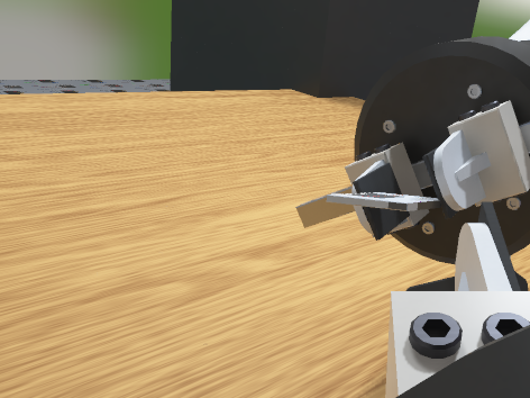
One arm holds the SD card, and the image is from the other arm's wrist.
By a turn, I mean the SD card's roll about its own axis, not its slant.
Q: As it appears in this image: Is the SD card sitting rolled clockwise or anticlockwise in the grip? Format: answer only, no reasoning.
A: clockwise
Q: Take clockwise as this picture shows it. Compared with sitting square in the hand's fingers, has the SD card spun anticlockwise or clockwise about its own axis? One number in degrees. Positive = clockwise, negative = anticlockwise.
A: 22
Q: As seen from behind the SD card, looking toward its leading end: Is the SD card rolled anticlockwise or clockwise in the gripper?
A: anticlockwise
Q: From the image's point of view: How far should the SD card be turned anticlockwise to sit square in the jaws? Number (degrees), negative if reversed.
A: 22
